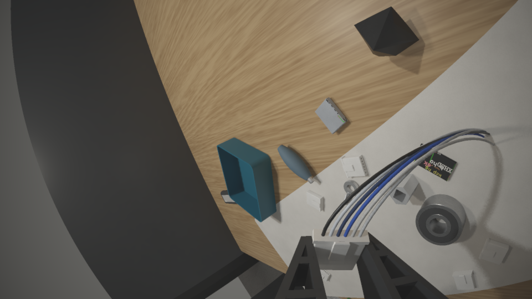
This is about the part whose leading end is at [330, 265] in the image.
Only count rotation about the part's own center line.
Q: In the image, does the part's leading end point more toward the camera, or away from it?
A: away

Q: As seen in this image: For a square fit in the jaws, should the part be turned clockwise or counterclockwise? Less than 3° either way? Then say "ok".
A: counterclockwise
